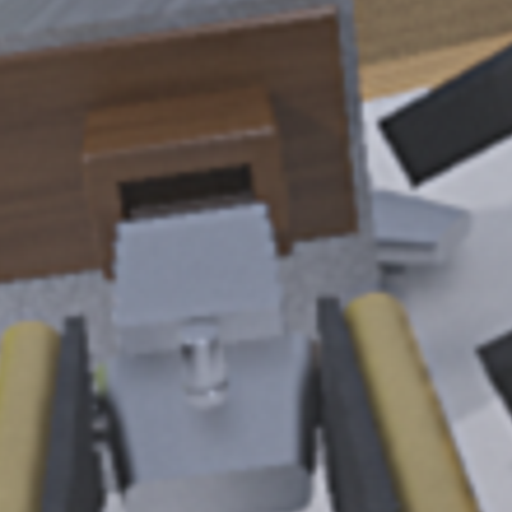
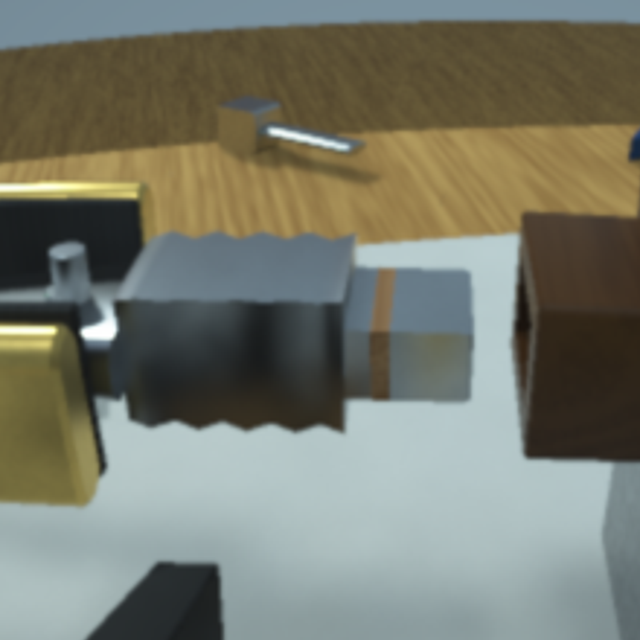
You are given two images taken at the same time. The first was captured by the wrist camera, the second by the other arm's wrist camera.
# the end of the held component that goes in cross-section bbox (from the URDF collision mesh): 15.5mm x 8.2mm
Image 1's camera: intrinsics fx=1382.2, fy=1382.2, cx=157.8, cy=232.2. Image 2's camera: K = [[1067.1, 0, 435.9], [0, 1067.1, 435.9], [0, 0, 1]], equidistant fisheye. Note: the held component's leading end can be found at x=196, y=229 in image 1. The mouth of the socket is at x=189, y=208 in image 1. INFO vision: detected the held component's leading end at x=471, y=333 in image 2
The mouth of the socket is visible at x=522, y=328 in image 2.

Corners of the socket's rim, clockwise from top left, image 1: x=116, y=181, x=251, y=162, x=260, y=234, x=129, y=252
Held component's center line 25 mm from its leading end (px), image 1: x=204, y=323
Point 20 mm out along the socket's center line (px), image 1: x=194, y=275
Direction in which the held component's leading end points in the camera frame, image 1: [-0.01, -0.41, 0.91]
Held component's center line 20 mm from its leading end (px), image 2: x=288, y=328
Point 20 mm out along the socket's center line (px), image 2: x=339, y=321
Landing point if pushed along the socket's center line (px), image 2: x=522, y=335
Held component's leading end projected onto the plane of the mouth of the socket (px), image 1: x=195, y=211
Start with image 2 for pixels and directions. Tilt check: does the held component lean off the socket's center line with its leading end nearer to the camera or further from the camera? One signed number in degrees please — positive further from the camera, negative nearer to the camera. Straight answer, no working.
0
